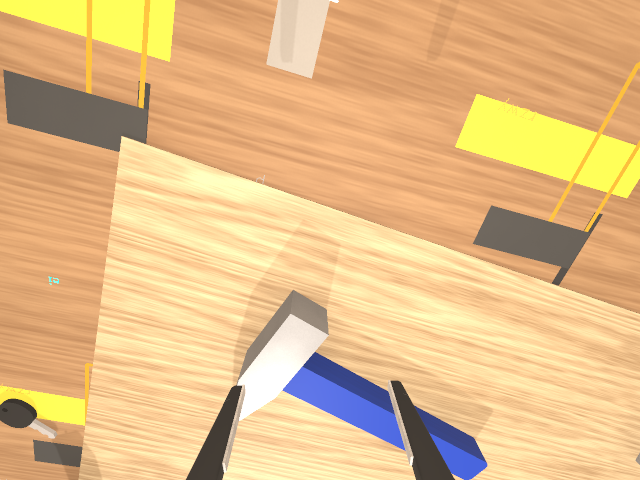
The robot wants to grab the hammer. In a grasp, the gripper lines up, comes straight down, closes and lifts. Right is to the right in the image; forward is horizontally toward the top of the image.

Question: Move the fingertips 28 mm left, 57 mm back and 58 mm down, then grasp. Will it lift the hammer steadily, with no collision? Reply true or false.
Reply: false
